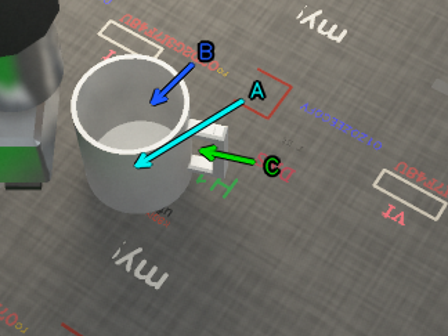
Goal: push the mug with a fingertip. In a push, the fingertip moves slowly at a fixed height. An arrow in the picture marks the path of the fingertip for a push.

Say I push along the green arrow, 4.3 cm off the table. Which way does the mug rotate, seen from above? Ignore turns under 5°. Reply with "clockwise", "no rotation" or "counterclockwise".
no rotation
